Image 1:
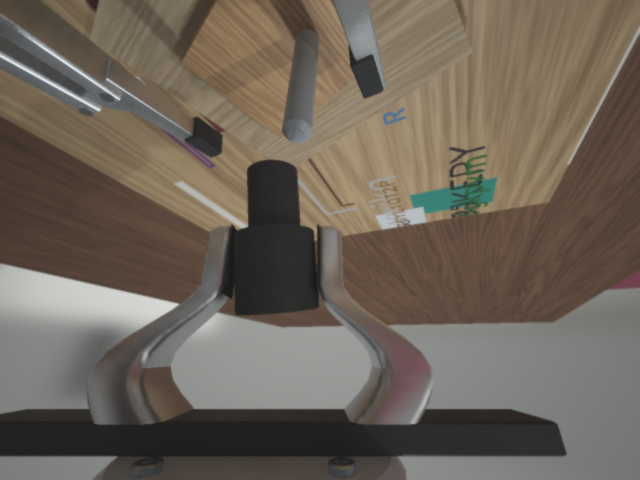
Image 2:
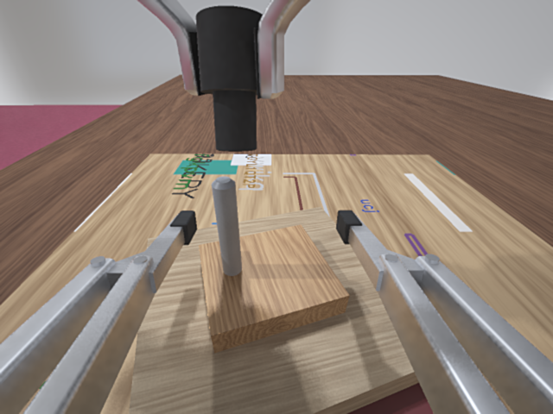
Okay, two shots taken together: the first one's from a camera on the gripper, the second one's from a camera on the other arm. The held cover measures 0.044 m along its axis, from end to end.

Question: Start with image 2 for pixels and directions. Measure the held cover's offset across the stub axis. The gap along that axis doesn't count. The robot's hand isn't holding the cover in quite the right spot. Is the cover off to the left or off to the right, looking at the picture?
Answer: It's off to the right.

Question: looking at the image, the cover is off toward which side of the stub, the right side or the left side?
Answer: the right side

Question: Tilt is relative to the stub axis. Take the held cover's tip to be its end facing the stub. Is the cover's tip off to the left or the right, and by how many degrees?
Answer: The left, 2.5°

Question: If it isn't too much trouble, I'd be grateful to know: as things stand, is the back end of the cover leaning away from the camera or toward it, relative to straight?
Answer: Away

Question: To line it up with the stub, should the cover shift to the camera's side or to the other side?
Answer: the other side
